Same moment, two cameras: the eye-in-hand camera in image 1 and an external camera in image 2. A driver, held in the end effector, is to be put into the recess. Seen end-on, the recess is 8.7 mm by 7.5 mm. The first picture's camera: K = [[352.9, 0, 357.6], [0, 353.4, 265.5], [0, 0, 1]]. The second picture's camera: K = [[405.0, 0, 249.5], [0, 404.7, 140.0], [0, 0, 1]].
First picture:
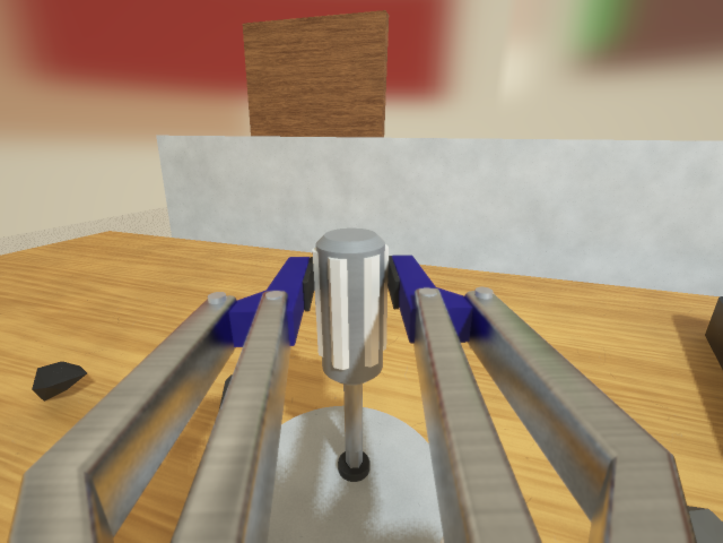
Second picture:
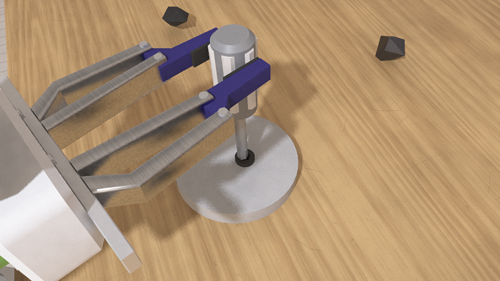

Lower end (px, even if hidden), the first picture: [354, 462]
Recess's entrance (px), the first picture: [354, 461]
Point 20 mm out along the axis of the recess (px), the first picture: [354, 426]
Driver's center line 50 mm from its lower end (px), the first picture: [352, 370]
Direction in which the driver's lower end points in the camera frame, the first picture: [0.01, 0.94, 0.34]
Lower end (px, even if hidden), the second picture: [242, 156]
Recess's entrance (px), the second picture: [244, 156]
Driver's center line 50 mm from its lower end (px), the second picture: [238, 108]
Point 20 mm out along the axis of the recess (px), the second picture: [244, 138]
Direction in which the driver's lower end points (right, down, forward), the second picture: [0.04, 0.63, 0.77]
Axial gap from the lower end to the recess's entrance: 1.7 mm
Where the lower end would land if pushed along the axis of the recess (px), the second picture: [242, 157]
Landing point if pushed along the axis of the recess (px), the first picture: [354, 465]

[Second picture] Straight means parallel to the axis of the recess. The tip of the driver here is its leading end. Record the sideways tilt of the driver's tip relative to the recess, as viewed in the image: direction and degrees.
Right, 2°

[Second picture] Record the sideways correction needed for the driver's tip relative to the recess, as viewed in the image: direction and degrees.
Left, 2°

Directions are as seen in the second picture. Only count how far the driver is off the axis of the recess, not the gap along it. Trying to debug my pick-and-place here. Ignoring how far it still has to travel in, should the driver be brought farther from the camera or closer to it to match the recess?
Farther

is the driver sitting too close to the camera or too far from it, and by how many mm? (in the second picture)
too close to the camera, 1.3 mm

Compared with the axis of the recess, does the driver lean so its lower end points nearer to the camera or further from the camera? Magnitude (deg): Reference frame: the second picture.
0 degrees

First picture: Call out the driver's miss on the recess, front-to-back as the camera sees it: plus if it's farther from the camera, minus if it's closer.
-2.0 mm

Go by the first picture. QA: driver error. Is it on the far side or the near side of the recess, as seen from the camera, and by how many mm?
Near side, 2.0 mm

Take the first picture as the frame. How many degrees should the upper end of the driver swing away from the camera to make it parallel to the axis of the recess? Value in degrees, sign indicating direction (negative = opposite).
2

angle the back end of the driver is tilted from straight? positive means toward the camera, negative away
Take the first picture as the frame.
+2°
